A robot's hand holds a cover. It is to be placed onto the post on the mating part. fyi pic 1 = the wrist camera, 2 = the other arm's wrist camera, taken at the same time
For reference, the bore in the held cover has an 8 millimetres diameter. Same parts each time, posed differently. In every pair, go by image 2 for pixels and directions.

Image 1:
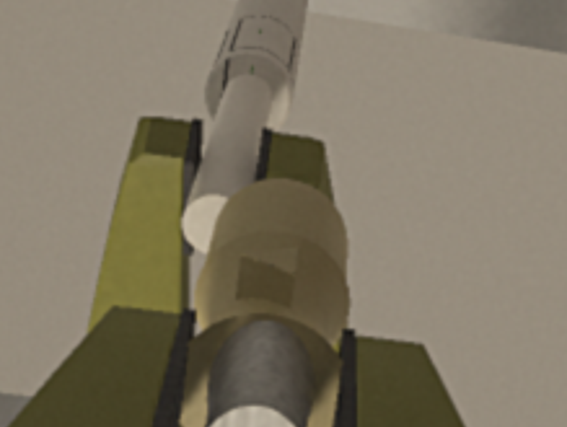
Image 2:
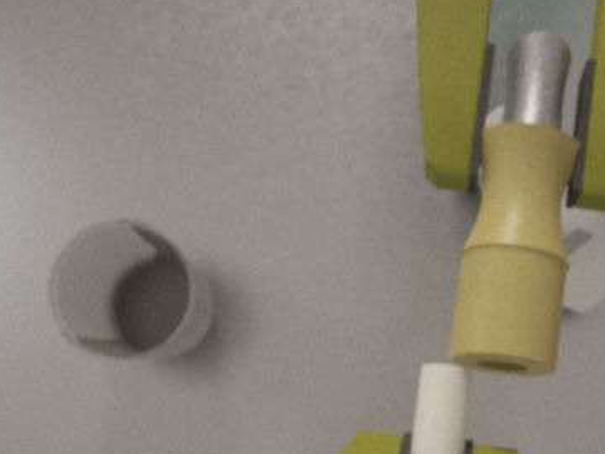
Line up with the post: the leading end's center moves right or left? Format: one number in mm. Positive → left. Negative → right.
+8.0
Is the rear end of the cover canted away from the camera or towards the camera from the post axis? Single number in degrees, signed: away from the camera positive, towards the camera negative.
-0.9
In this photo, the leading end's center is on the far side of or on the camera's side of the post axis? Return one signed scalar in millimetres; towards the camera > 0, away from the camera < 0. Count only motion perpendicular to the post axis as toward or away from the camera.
0.0
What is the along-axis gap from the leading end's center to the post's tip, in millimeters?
1.5 mm

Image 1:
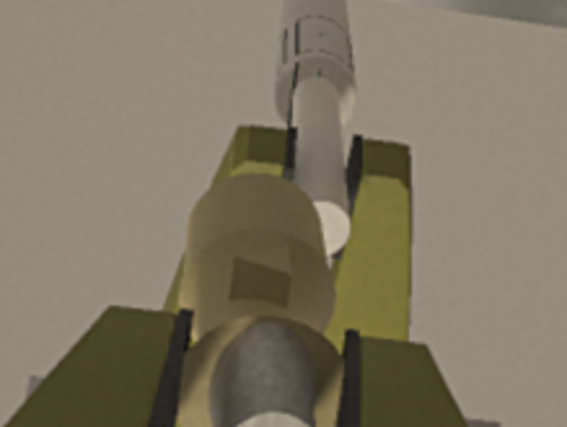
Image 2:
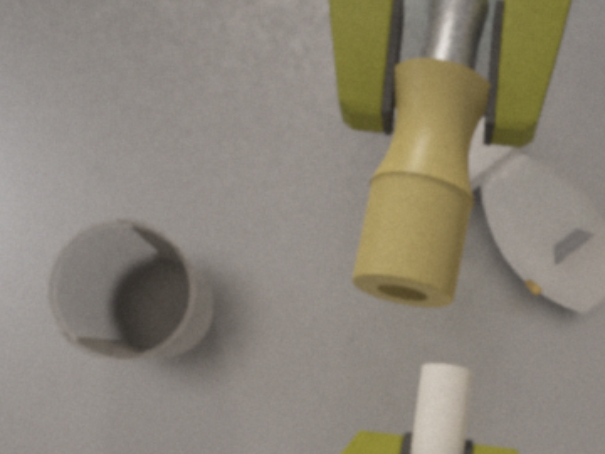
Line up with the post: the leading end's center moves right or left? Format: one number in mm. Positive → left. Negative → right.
-8.2
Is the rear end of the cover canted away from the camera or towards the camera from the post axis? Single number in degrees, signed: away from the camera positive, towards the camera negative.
-0.7
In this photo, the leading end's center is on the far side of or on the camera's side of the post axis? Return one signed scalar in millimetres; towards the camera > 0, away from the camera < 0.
-3.9
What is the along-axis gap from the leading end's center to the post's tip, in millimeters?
11.7 mm

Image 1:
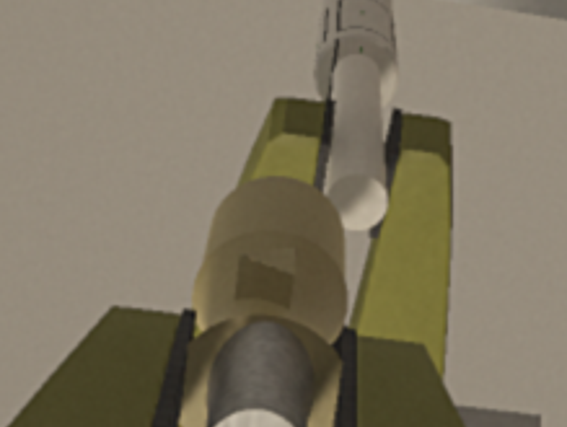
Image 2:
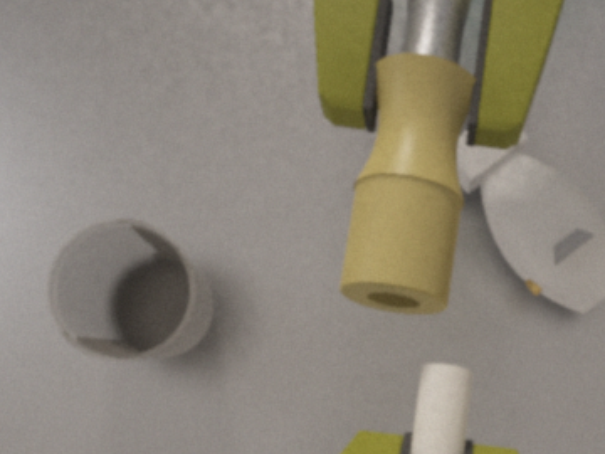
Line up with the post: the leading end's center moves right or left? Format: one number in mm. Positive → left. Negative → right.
-9.2
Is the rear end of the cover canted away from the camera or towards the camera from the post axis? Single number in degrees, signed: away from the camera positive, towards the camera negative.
-0.2
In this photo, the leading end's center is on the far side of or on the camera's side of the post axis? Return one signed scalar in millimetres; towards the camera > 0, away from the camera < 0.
+1.7
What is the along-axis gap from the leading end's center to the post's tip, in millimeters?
8.8 mm

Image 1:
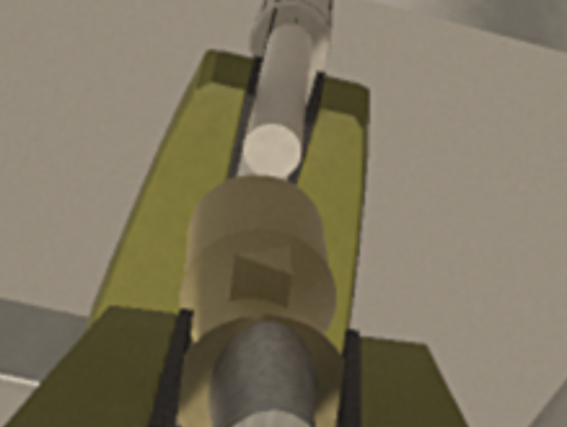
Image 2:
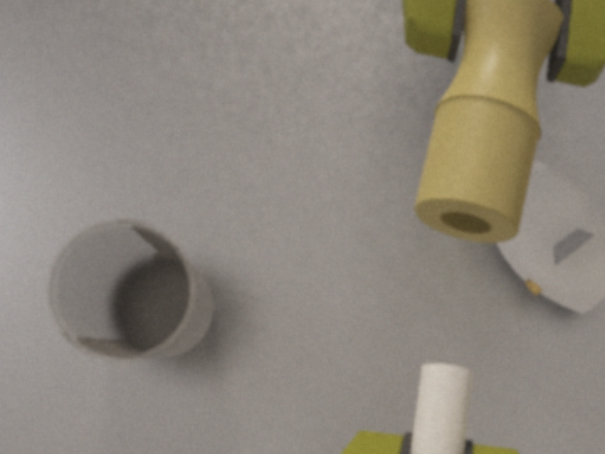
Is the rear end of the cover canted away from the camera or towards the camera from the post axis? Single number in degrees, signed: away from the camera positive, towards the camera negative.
-0.1
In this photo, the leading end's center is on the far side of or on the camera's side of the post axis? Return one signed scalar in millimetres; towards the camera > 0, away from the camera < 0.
+2.5
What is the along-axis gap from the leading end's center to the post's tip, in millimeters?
22.0 mm
